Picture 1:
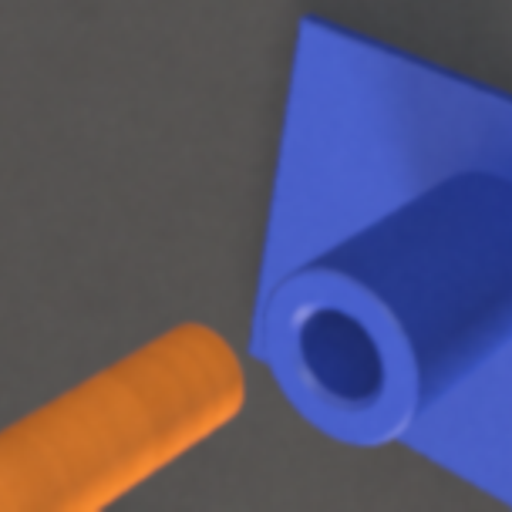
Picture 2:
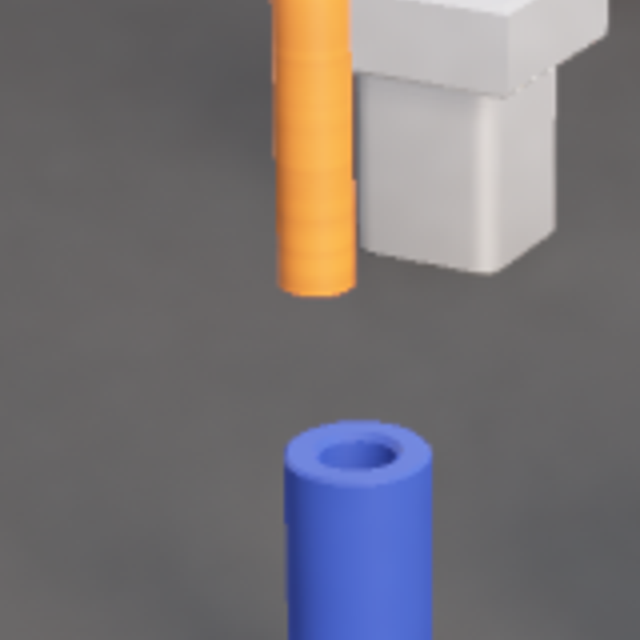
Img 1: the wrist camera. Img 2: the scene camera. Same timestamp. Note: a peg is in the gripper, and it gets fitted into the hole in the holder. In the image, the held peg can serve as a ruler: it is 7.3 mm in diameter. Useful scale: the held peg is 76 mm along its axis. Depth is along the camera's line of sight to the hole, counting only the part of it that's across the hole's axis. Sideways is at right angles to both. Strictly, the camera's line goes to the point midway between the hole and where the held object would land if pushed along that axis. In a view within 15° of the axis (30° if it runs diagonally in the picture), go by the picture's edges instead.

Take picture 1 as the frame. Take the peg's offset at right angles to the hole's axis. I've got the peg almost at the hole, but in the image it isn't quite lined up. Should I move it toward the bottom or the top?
bottom
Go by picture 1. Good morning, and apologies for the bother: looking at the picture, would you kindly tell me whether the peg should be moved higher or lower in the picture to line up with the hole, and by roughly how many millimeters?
Lower, by 4.4 mm
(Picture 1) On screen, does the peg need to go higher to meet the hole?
No
